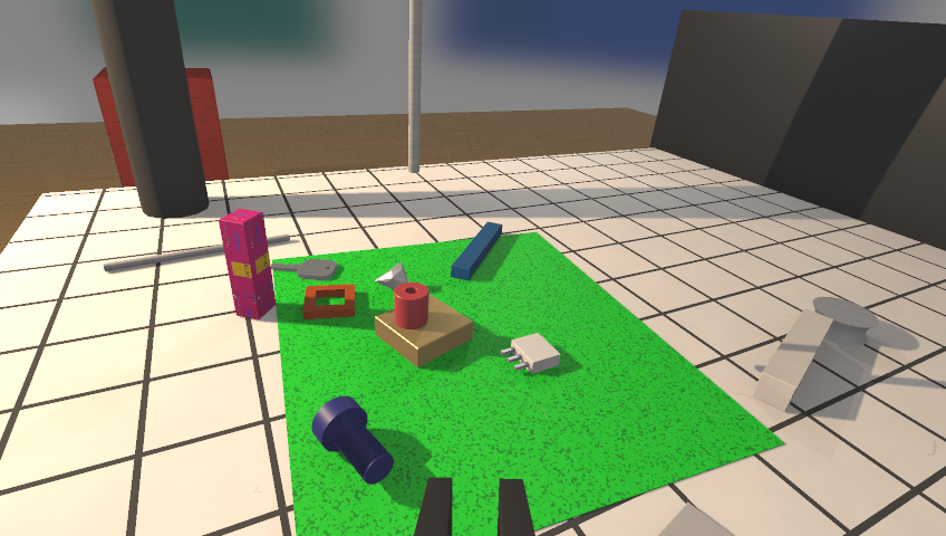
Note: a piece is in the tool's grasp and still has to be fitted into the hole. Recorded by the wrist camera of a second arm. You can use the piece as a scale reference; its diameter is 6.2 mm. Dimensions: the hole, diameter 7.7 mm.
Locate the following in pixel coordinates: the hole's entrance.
(411, 290)

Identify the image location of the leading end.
(413, 171)

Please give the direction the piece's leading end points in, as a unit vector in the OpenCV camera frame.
[-0.07, 0.88, 0.47]

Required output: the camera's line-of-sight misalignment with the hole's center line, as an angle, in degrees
59 degrees

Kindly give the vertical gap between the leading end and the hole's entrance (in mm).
77 mm

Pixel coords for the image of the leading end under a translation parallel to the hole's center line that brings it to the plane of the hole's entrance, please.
(412, 290)

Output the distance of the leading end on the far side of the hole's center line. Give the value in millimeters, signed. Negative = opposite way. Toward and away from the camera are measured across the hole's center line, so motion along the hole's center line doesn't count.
0

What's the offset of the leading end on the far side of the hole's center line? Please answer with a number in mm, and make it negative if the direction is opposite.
0

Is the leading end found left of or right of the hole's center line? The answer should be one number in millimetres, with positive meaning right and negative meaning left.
1
